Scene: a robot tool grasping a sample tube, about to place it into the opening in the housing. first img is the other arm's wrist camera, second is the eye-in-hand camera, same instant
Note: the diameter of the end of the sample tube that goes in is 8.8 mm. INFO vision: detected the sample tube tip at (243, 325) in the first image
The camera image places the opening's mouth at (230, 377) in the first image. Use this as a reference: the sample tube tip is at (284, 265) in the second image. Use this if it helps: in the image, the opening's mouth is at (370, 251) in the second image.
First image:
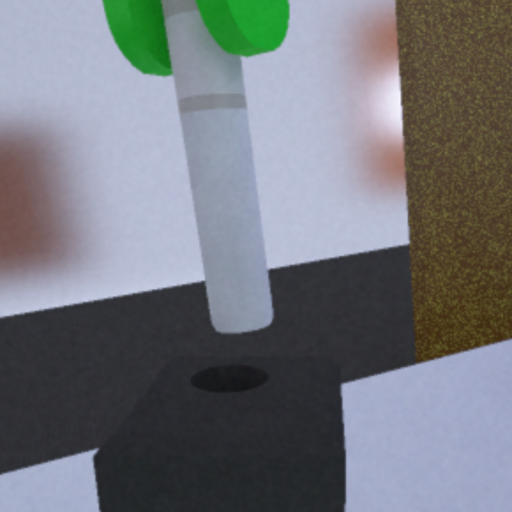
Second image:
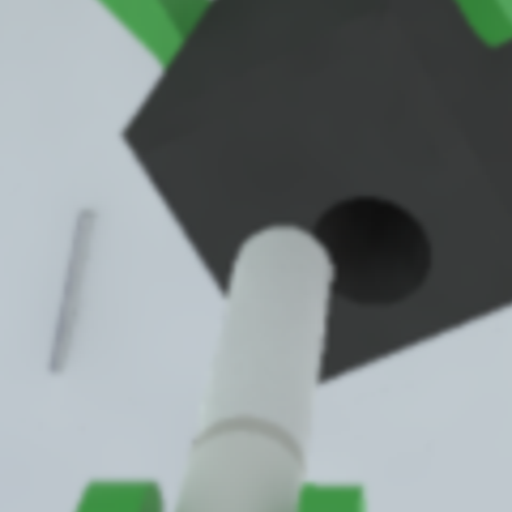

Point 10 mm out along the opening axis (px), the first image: (227, 317)
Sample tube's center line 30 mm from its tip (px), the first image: (212, 103)
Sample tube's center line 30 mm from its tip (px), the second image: (244, 479)
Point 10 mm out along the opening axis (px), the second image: (355, 308)
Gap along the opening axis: 0.0107 m
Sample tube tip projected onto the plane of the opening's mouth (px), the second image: (305, 208)
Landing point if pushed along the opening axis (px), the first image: (246, 394)
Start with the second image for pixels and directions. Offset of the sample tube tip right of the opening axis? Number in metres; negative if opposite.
-0.0075
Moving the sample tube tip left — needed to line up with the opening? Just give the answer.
No
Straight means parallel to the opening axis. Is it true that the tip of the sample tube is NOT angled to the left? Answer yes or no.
no
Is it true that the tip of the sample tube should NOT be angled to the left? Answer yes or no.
yes
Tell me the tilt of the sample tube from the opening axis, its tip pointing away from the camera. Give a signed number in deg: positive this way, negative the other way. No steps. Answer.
3.0
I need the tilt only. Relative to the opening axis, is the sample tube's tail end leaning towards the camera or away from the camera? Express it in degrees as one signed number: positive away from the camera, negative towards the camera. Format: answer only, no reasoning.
-3.0
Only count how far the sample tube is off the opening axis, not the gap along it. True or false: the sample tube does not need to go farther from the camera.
False
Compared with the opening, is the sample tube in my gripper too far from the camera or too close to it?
It's too close to the camera.
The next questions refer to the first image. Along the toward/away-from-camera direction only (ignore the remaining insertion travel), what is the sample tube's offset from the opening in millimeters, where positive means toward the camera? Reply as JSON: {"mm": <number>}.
{"mm": 7.6}
